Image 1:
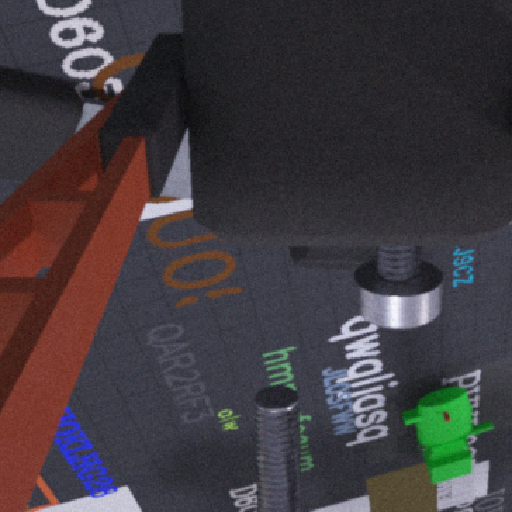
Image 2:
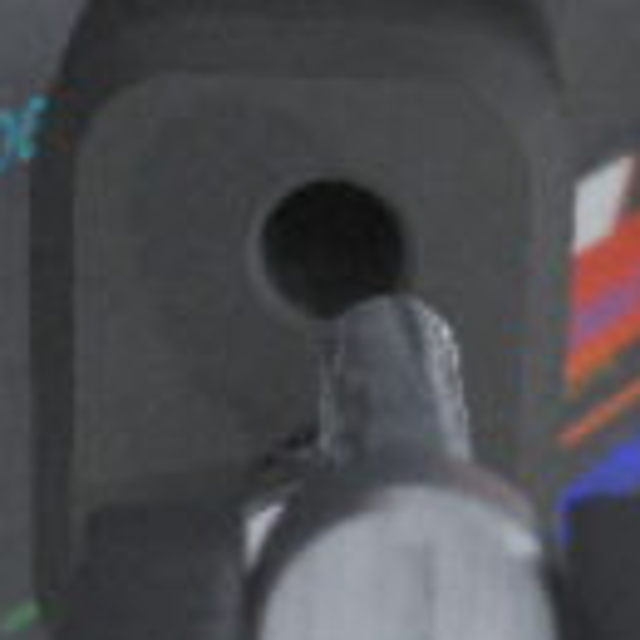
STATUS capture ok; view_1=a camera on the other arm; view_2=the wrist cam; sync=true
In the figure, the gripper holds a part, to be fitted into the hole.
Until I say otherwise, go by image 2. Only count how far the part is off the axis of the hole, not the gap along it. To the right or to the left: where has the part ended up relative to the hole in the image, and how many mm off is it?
To the right, 2.8 mm
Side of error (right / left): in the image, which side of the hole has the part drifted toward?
Right
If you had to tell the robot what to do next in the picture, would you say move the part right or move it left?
I'd say move it left.
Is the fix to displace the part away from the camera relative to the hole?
Yes
